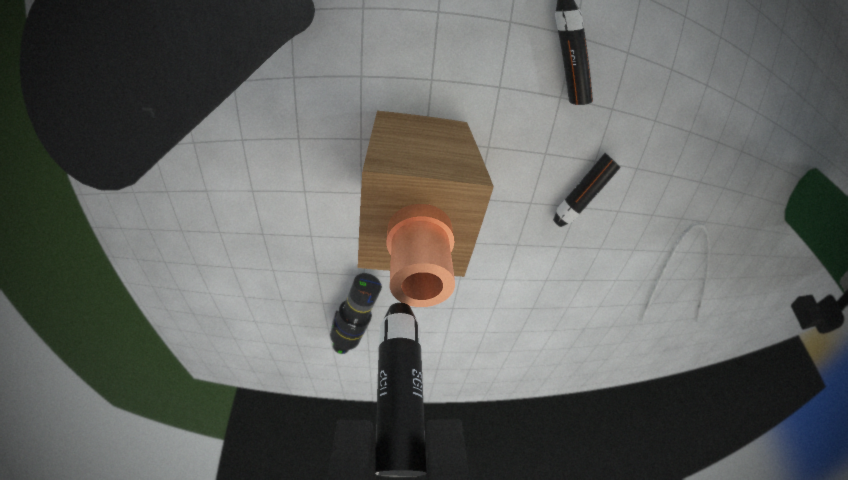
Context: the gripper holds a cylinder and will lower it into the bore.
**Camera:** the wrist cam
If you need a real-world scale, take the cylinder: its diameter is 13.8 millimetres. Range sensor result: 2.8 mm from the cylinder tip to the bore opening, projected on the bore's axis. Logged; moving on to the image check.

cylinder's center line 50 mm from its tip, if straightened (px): (399, 449)
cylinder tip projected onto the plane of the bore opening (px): (400, 303)
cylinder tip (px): (399, 309)
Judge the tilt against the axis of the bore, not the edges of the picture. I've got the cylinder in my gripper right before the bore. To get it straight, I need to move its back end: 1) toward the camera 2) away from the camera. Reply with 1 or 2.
1
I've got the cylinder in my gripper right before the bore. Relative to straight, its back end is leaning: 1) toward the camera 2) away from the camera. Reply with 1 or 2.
2
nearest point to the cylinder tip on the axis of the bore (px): (422, 292)
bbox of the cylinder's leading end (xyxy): [389, 302, 410, 315]
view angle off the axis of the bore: 48 deg
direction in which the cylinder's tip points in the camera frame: [-0.03, -0.68, 0.73]
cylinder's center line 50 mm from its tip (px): (400, 450)
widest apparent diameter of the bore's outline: 41 px
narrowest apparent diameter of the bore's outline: 28 px
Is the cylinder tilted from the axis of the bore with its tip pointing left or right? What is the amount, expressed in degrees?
0 deg
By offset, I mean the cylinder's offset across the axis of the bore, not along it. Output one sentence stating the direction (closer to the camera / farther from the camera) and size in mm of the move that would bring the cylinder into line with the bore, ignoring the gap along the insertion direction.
Move it 9 mm closer to the camera.
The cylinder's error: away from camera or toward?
Away from the camera.
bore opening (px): (422, 286)
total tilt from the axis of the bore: 2 deg
